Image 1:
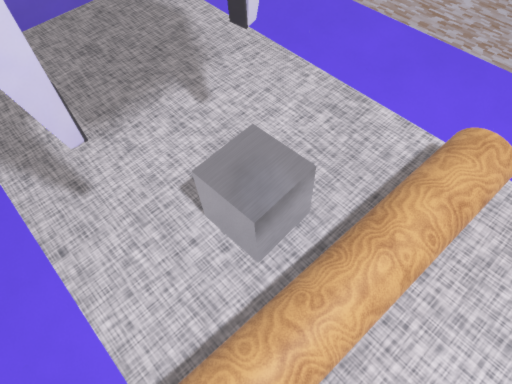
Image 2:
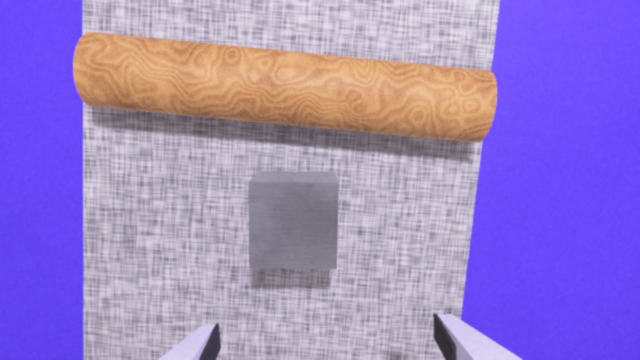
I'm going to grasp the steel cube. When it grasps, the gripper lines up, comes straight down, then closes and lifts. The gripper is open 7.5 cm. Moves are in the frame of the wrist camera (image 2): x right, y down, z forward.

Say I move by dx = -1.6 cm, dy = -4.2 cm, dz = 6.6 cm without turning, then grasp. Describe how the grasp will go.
It's held firmly, and lifts cleanly.
